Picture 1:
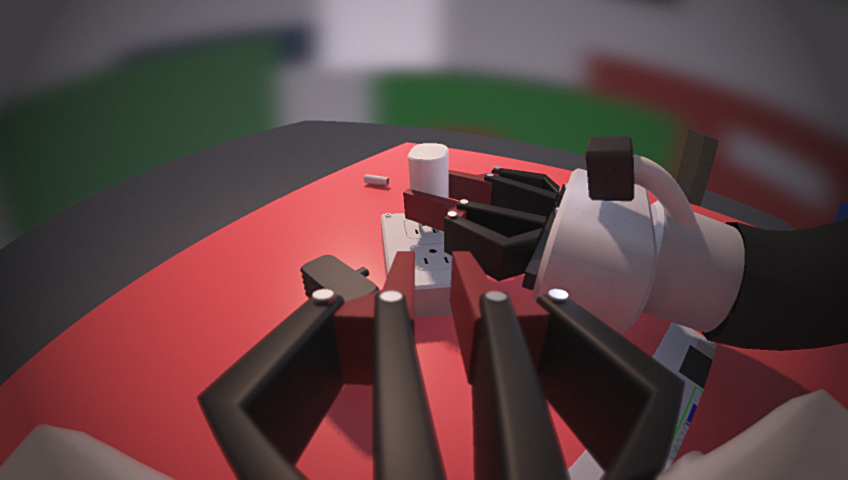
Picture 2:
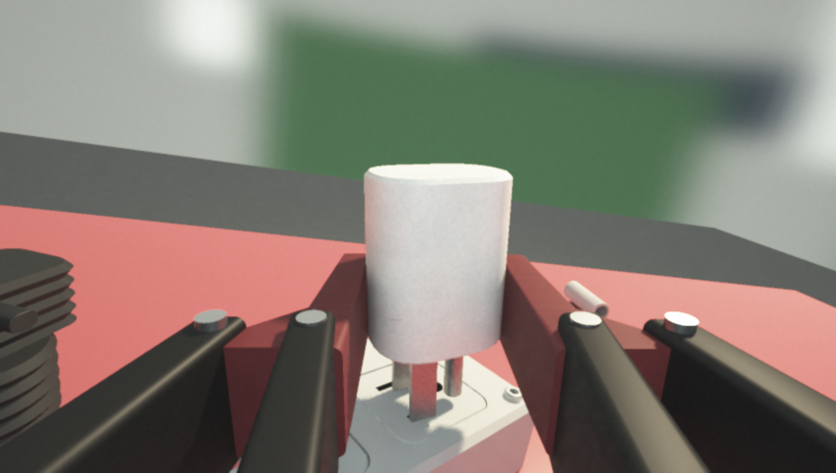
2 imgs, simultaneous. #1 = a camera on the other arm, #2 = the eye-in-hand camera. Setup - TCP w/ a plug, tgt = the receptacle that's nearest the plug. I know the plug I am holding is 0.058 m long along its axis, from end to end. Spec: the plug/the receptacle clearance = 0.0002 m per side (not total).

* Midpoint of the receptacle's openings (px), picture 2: (417, 392)
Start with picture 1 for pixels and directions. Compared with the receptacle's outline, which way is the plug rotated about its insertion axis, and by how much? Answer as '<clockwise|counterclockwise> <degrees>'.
clockwise 20
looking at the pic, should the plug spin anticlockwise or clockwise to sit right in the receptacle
anticlockwise
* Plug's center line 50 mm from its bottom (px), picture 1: (428, 161)
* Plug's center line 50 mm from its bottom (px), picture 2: (437, 204)
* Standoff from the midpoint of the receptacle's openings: 1.5 mm
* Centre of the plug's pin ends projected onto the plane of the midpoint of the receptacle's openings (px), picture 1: (430, 227)
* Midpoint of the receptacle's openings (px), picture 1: (424, 228)
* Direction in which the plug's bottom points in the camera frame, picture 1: [0.04, 0.81, 0.59]
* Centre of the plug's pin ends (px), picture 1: (430, 225)
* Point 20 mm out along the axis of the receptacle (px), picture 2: (430, 324)
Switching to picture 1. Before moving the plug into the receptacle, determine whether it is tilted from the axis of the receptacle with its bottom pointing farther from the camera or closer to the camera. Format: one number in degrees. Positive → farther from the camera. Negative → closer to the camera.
7
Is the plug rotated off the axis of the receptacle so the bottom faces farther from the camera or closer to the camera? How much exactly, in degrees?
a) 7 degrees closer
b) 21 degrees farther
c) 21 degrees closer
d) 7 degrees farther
d
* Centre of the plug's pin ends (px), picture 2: (431, 397)
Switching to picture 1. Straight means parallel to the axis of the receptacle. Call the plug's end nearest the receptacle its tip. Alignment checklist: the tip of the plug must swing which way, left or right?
left
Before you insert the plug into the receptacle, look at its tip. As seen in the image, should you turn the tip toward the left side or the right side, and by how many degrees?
The left side, 4 degrees
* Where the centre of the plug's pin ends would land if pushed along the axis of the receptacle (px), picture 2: (430, 402)
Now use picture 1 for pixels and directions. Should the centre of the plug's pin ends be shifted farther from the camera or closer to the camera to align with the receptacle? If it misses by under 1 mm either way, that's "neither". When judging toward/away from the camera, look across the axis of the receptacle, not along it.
Closer
